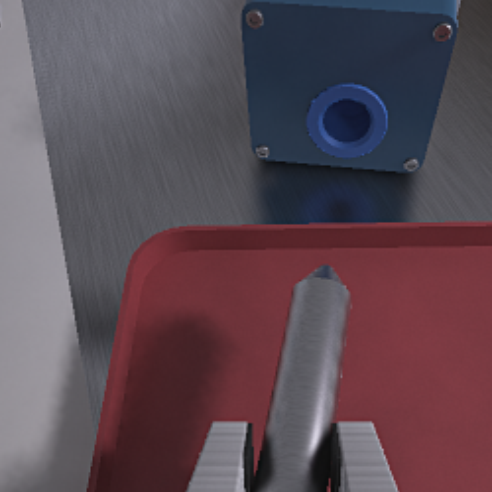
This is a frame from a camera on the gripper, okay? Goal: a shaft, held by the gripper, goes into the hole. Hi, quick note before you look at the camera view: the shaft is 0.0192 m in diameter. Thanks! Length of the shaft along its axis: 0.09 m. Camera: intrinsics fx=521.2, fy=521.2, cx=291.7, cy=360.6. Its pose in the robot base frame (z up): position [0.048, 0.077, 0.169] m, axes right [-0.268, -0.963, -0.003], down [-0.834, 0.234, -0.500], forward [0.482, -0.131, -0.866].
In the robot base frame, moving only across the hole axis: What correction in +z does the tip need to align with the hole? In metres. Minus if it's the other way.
-0.0107

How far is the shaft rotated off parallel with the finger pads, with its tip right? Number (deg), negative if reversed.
9.0

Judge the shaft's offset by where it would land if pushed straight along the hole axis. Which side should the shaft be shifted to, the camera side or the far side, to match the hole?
The far side, 10.7 mm.

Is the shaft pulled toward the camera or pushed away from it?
pulled

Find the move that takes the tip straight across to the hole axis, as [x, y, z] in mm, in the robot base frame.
[-0.1, -0.1, -10.7]

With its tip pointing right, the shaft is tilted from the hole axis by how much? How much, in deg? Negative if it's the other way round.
1.3

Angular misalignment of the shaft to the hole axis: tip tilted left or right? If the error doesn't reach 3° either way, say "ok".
ok

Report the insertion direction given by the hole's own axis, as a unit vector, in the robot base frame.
[0.92, -0.40, 0.00]

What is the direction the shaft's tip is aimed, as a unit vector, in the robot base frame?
[0.91, -0.42, 0.01]

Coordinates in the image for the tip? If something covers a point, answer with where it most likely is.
(326, 269)

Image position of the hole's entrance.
(346, 124)

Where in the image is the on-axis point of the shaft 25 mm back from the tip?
(315, 332)

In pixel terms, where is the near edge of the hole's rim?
(349, 102)

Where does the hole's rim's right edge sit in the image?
(370, 127)

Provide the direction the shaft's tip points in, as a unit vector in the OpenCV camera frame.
[0.16, -0.86, 0.49]

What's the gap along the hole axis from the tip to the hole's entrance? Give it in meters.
0.0899 m

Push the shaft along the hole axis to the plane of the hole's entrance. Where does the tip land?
(348, 101)
